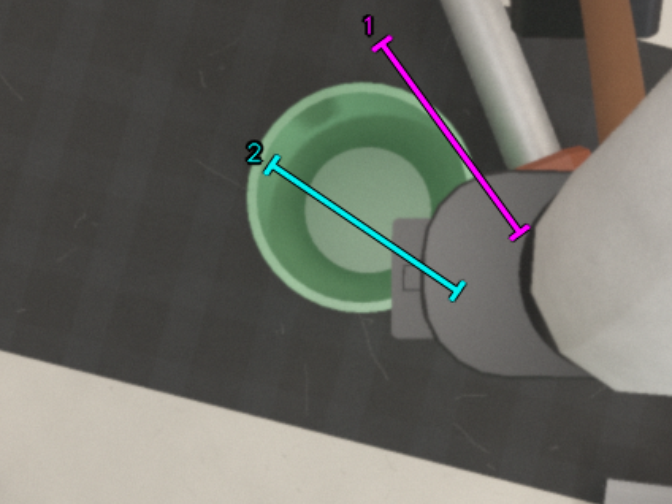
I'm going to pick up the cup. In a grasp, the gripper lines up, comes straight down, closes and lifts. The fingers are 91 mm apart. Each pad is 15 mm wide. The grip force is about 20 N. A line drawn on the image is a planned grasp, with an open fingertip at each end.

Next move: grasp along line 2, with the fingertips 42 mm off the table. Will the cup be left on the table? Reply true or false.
true
